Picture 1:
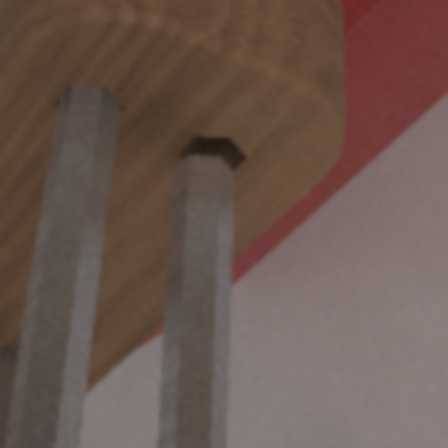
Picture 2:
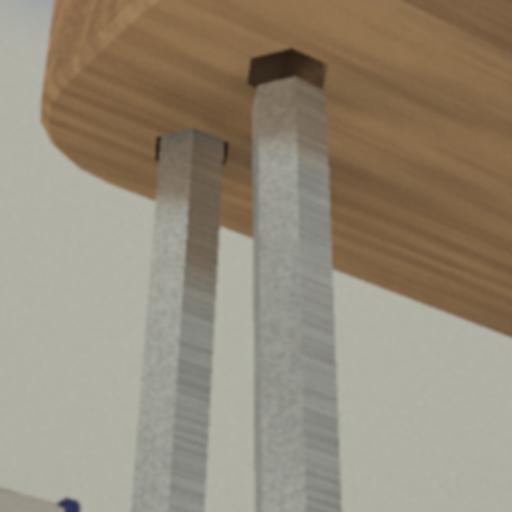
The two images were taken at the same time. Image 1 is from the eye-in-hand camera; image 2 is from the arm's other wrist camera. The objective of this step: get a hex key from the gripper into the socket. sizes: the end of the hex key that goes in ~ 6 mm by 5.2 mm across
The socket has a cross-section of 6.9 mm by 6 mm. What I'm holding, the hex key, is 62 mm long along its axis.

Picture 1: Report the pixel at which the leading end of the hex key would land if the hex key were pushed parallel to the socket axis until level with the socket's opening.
(204, 157)
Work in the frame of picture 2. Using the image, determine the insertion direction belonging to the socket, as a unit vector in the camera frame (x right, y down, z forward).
[0.04, -0.82, 0.57]
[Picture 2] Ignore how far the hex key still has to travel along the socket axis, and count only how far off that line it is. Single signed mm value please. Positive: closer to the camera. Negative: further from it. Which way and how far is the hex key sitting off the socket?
-1
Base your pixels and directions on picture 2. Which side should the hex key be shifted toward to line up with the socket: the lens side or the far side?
the lens side
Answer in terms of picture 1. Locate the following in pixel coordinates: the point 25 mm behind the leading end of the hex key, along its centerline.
(193, 398)
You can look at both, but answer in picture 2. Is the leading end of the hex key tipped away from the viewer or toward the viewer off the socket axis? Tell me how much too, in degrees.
away, 1.0 deg
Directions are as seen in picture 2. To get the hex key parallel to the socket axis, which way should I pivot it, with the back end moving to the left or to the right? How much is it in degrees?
left, 2.3 deg
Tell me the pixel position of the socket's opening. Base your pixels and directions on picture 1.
(212, 156)
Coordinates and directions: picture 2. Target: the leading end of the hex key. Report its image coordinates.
(288, 96)
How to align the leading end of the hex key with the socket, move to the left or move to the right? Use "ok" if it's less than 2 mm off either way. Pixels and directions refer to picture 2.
ok
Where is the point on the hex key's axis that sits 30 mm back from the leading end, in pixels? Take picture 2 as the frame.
(296, 459)
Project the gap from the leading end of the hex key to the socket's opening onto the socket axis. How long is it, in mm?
2 mm
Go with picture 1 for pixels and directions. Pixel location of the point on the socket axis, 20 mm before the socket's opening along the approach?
(200, 329)
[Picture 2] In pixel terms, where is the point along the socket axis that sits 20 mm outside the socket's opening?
(280, 304)
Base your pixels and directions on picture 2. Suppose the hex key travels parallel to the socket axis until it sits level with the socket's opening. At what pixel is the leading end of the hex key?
(289, 80)
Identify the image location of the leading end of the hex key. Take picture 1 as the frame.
(204, 169)
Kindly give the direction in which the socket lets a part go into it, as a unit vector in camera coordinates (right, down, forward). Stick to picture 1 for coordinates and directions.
[0.02, -0.79, 0.62]
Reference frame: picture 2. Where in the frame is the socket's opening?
(287, 74)
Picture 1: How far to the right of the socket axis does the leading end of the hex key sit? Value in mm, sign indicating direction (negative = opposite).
-1
